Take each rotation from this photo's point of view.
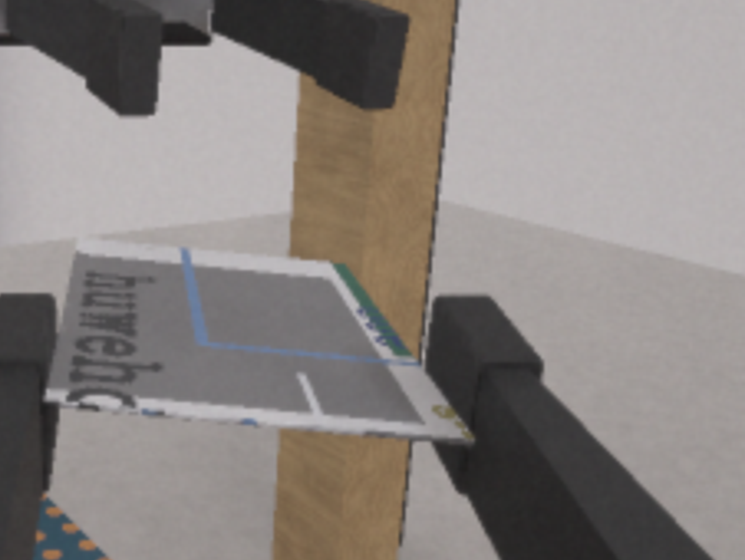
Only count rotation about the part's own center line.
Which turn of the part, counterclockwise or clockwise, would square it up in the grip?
Counterclockwise
